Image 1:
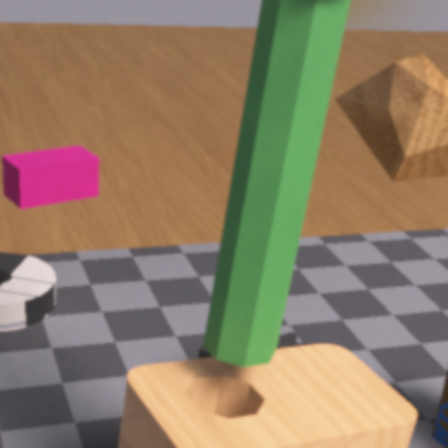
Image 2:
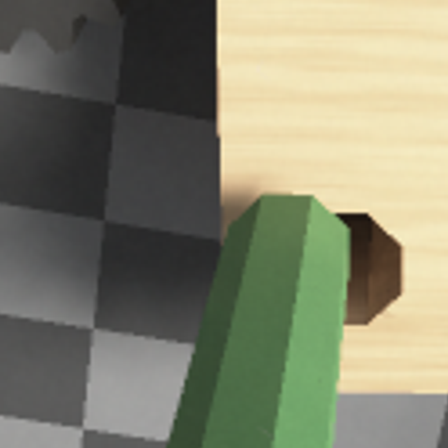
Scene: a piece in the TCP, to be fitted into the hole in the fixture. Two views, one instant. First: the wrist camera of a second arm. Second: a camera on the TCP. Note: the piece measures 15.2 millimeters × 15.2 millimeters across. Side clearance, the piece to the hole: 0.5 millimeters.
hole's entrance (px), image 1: x=225, y=396
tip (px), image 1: x=239, y=348
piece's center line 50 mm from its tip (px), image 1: x=282, y=127
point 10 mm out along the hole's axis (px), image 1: x=232, y=356
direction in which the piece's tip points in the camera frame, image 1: [-0.17, 0.88, 0.45]
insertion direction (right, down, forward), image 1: [-0.17, 0.88, 0.45]
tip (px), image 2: x=288, y=250
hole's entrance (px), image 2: x=342, y=269
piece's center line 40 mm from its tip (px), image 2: x=262, y=392
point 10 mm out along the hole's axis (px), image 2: x=339, y=299
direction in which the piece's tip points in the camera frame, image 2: [0.00, -0.43, 0.90]
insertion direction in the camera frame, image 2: [0.00, -0.43, 0.90]
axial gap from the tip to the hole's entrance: 8 mm
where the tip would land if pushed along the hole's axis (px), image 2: x=292, y=228
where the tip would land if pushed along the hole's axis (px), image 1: x=234, y=377
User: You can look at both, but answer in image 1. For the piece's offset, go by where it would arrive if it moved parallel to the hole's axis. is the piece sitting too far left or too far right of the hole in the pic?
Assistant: too far right
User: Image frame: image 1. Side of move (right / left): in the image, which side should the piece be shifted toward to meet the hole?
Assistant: Left
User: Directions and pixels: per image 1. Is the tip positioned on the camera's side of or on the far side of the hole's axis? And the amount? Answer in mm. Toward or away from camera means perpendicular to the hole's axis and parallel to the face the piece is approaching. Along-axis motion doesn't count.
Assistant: far side, 9 mm
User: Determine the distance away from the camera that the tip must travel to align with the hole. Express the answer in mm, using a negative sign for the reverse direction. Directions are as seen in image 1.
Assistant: -9
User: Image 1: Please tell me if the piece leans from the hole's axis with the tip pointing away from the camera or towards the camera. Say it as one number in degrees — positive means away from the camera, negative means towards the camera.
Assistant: 0
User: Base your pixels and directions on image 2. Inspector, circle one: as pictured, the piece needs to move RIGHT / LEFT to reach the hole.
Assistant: Right
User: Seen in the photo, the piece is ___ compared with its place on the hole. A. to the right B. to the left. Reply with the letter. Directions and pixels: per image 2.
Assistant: B
